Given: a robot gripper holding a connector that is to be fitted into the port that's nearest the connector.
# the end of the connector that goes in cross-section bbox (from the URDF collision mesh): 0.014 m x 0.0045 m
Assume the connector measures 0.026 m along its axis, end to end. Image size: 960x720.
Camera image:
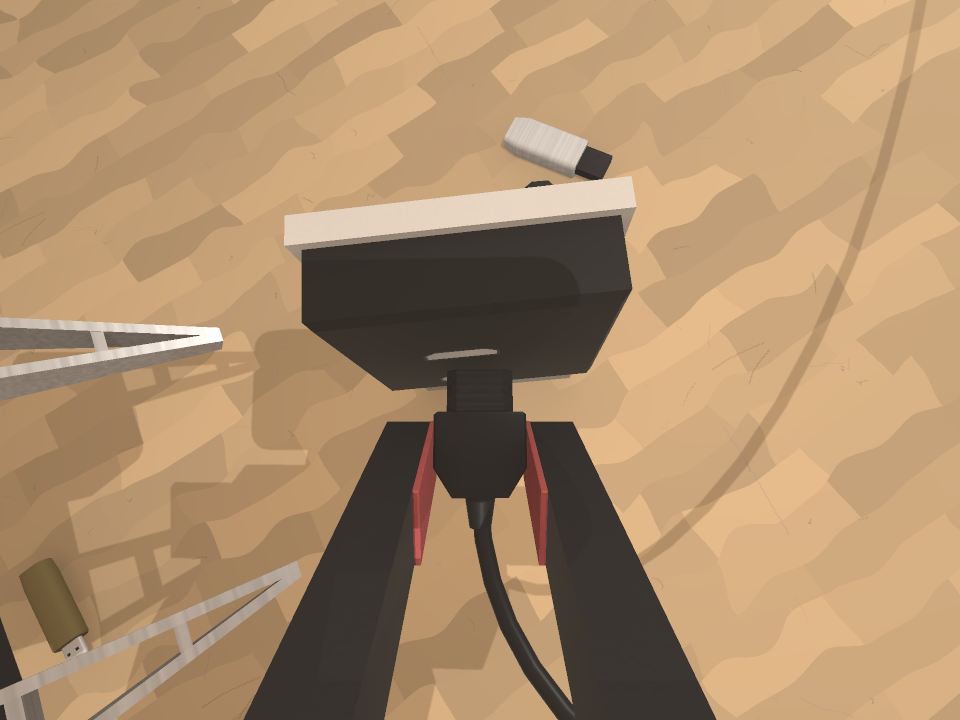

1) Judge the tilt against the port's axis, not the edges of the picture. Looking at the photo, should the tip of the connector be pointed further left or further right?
It should be pointed further left.

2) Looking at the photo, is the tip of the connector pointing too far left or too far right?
It's pointing too far right.

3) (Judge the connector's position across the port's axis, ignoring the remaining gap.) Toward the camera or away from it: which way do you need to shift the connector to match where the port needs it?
Toward

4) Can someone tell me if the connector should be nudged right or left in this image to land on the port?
It should be nudged left.

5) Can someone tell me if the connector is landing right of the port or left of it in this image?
It's landing right of it.

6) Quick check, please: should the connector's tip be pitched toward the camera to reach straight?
No

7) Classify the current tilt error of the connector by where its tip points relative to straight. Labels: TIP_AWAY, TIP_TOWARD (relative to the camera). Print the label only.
TIP_TOWARD
